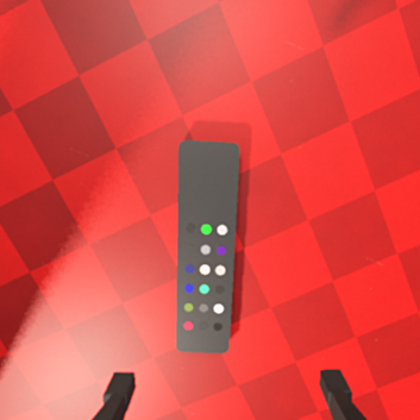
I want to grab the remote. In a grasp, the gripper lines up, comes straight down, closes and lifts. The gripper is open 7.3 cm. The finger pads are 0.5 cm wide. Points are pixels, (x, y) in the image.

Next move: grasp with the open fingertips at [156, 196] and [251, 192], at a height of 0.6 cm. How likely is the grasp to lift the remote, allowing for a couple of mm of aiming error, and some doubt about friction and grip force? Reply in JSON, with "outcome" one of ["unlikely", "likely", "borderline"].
{"outcome": "likely"}
